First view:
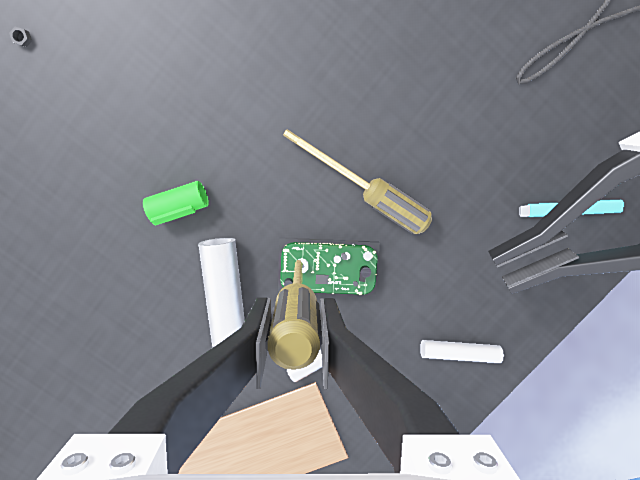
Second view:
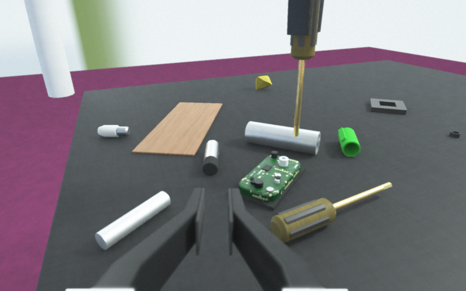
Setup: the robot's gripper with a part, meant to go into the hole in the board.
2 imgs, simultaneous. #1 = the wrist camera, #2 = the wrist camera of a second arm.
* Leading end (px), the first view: (298, 262)
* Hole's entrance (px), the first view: (301, 267)
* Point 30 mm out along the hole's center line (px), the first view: (301, 280)
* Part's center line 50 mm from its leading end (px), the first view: (297, 289)
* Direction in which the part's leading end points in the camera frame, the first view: [-0.03, -0.20, 0.98]
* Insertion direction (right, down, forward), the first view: [-0.03, -0.20, 0.98]
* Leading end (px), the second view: (295, 135)
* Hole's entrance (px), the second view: (283, 158)
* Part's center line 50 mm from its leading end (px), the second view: (300, 78)
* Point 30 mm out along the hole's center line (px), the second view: (285, 127)
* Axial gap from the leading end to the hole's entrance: 24 mm
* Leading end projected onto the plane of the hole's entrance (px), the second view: (293, 159)
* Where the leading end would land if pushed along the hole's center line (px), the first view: (299, 253)

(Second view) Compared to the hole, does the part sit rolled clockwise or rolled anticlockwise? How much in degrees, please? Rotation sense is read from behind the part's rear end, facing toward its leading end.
Hard to tell from this view: somewhere between 23° clockwise and 12° anticlockwise. I'd look again from closer, or from another side.

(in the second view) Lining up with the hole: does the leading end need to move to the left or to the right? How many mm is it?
Left, 9 mm

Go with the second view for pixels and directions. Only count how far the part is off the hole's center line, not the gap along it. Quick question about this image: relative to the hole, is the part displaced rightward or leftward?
It's displaced rightward.

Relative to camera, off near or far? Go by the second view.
Near
